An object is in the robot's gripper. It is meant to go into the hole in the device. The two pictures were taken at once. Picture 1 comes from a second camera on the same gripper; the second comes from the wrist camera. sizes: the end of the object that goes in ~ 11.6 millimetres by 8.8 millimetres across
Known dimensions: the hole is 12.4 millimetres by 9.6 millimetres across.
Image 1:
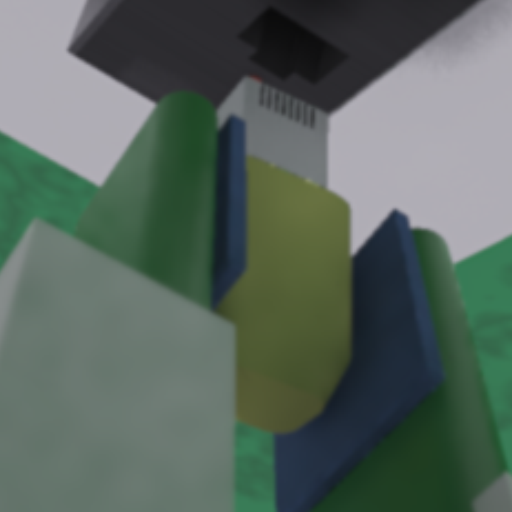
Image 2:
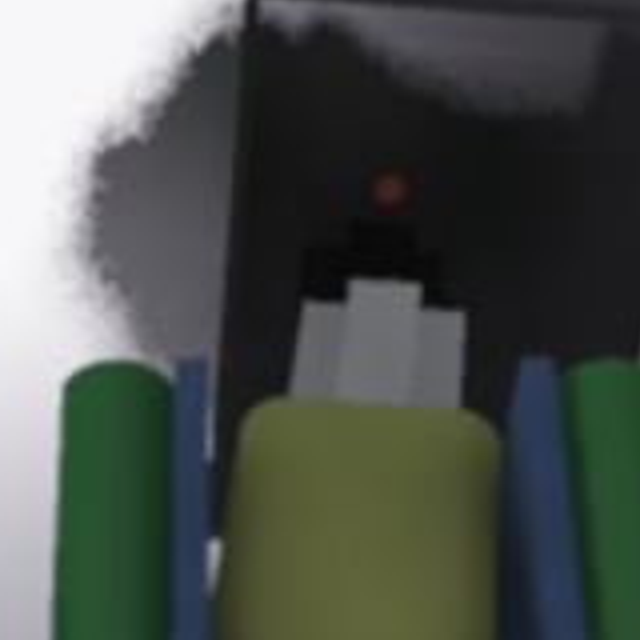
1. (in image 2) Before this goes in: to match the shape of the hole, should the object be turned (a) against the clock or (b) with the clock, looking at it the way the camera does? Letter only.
b
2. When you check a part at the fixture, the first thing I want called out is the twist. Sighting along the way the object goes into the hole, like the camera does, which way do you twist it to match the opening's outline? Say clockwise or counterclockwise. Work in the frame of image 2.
clockwise
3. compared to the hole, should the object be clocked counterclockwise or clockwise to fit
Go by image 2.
clockwise
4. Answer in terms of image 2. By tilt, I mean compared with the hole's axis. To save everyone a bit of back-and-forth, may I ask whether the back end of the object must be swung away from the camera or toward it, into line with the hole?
Toward
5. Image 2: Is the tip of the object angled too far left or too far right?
Too far right
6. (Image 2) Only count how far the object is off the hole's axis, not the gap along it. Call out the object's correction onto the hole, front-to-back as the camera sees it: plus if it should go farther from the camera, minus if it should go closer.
+0.8 mm
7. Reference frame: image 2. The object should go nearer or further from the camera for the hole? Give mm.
Further, 0.8 mm.
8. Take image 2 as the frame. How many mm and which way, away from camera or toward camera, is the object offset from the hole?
0.8 mm toward the camera.
